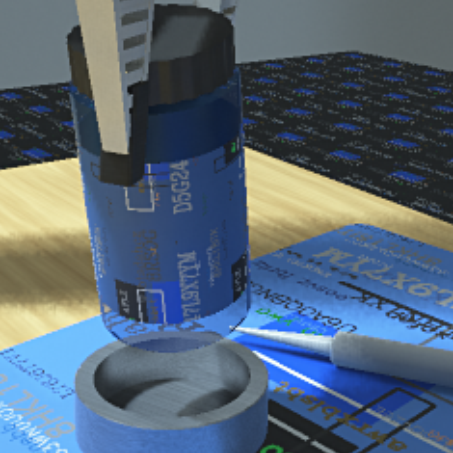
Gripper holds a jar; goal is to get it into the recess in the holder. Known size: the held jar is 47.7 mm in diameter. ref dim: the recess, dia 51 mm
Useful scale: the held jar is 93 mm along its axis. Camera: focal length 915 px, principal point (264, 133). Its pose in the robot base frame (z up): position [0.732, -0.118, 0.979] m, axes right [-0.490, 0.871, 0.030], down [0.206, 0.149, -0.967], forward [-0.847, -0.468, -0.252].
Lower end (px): (177, 307)
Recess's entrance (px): (172, 374)
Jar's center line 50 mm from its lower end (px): (163, 170)
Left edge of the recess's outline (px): (93, 375)
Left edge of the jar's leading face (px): (108, 312)
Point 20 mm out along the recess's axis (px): (172, 318)
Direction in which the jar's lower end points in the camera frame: [0.03, 0.89, 0.45]
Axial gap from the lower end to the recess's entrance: 24.3 mm
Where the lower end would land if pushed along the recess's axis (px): (176, 375)
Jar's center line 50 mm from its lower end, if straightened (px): (178, 156)

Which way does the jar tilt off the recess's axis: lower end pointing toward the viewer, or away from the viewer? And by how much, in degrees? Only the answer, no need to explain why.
Away, 12°

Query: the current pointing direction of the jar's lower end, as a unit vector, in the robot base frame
[-0.22, -0.05, -0.98]

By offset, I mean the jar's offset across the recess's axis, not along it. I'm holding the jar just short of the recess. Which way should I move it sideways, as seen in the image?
Left.

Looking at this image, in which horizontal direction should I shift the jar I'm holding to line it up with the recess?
To the left.

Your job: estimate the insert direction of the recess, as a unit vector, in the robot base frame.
[0.00, 0.00, -1.00]

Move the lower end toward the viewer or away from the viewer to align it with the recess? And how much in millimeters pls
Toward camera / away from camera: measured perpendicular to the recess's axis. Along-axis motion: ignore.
Away, 1.0 mm

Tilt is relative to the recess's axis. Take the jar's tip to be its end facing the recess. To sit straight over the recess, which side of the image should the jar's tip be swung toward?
Left

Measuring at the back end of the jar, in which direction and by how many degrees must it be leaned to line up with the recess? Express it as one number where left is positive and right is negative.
-5°

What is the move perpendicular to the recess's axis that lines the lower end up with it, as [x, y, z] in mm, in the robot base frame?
[0.0, -1.7, 0.0]

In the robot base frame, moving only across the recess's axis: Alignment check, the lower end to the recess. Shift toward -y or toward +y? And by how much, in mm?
-y, 1.7 mm
